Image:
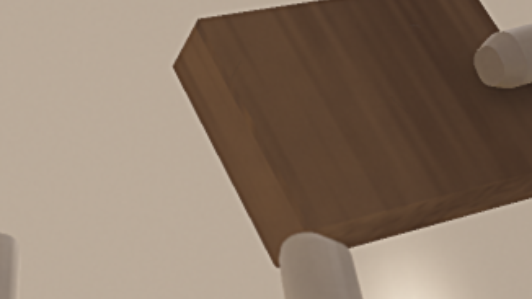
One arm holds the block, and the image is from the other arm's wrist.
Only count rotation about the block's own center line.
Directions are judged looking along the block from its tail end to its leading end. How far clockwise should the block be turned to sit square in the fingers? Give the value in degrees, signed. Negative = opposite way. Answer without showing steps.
-12
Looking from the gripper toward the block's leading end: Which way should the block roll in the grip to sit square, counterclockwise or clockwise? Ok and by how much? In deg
12 deg counterclockwise
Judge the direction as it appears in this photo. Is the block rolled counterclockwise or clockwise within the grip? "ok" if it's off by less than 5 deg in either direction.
counterclockwise
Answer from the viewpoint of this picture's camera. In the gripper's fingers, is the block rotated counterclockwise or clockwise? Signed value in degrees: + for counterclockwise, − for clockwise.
12
